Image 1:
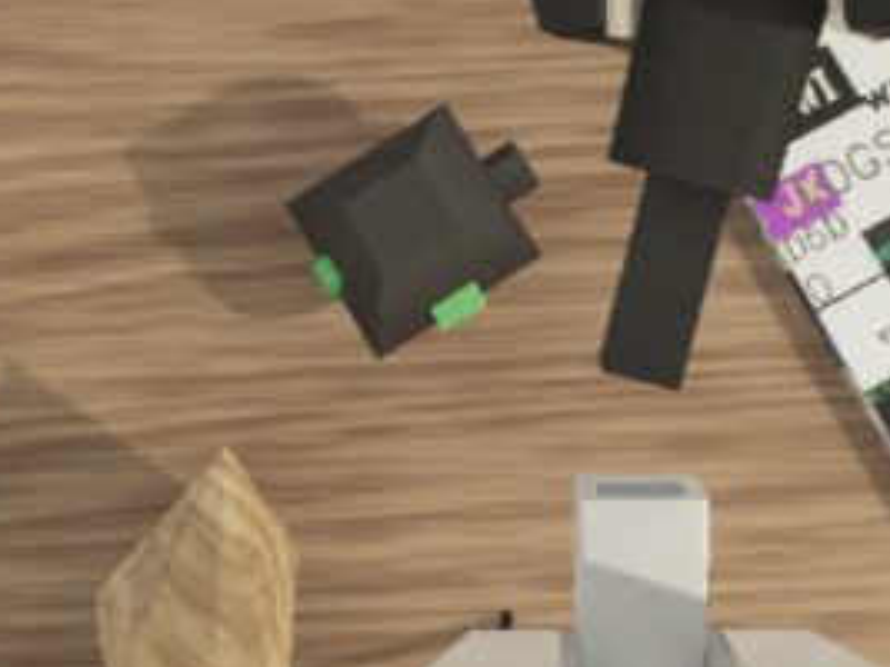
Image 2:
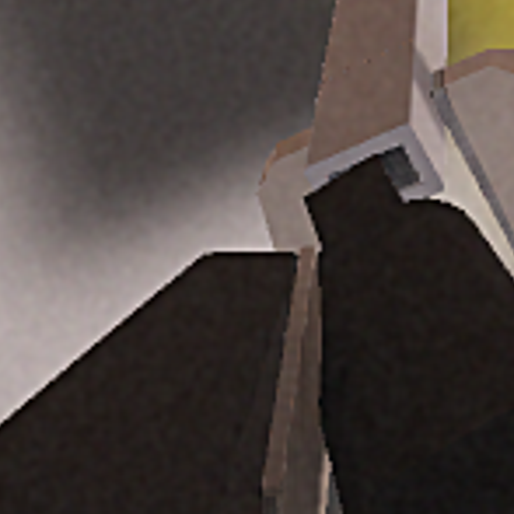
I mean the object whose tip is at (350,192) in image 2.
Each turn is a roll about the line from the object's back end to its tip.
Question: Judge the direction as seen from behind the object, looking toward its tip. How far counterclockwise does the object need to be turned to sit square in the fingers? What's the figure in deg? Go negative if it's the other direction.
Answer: -28.4
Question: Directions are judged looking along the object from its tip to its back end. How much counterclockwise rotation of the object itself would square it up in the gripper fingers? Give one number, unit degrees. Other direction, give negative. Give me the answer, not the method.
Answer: 28.4
